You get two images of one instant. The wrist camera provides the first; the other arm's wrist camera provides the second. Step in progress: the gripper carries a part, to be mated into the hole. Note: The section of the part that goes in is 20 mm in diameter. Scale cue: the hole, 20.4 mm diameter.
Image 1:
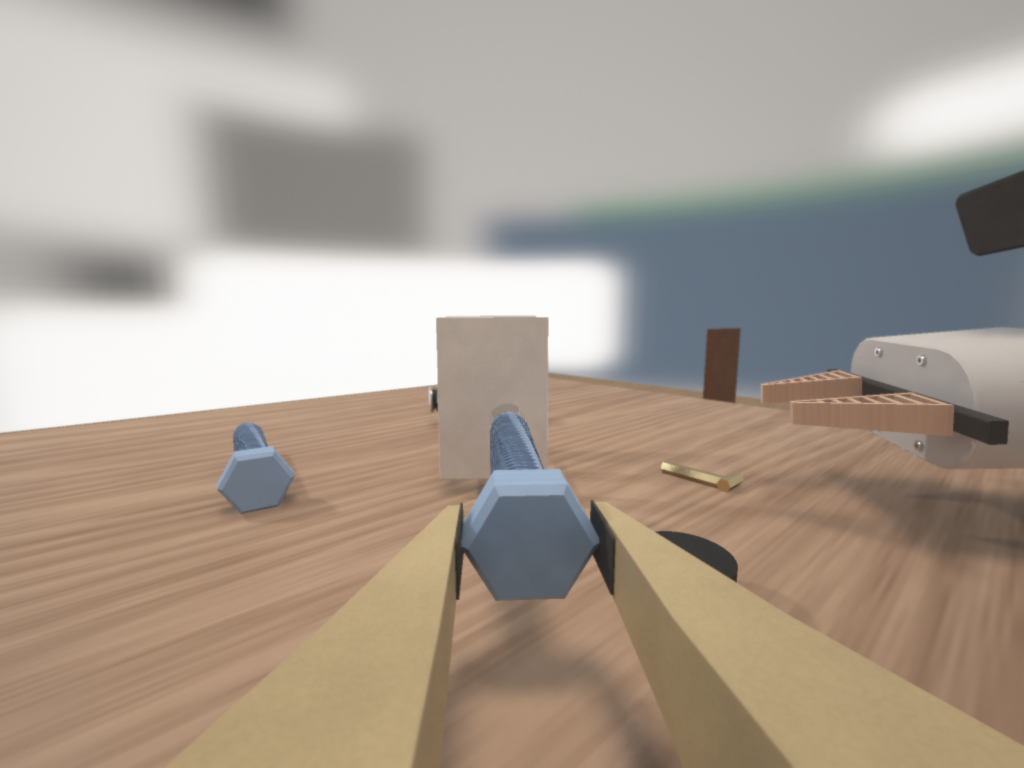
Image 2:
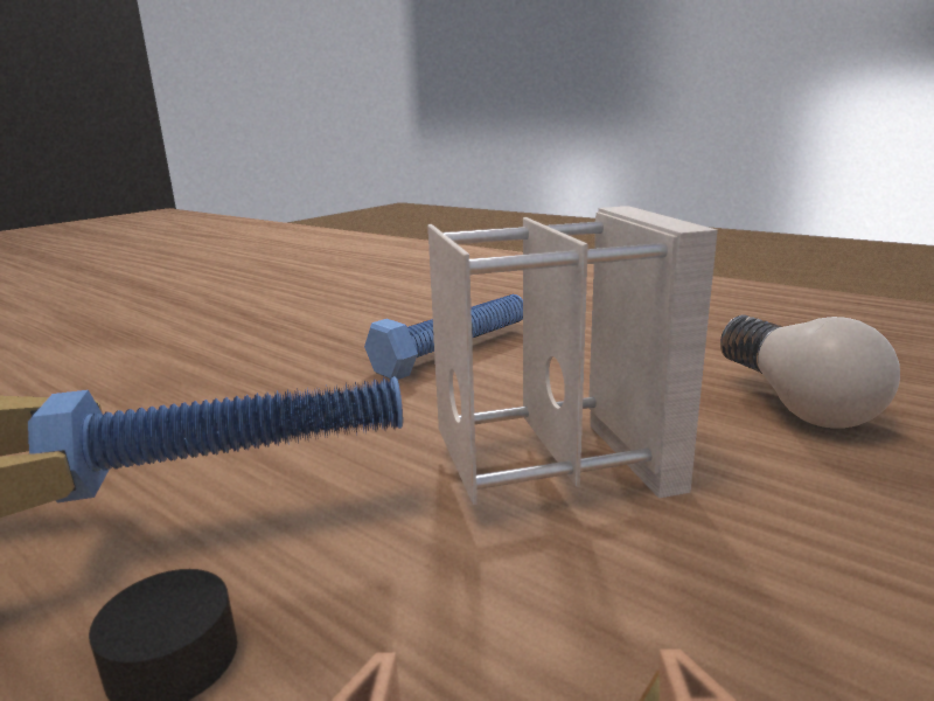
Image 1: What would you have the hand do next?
It's lined up and straight, so slide it straight in.
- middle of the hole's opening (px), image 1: (507, 421)
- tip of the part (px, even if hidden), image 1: (509, 430)
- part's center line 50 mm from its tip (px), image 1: (514, 461)
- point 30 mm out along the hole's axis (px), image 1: (509, 435)
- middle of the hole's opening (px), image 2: (454, 395)
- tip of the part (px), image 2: (399, 402)
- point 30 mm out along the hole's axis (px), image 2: (375, 406)
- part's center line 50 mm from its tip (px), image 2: (258, 420)
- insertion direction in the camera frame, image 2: [0.97, -0.11, 0.22]
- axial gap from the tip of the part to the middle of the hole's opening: 21.1 mm
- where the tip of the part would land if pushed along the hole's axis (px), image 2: (454, 395)
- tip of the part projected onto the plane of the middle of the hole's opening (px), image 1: (507, 420)
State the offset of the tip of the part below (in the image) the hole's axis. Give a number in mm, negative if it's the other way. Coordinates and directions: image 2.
-0.2
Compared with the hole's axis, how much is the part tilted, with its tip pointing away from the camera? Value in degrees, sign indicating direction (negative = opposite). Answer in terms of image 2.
0
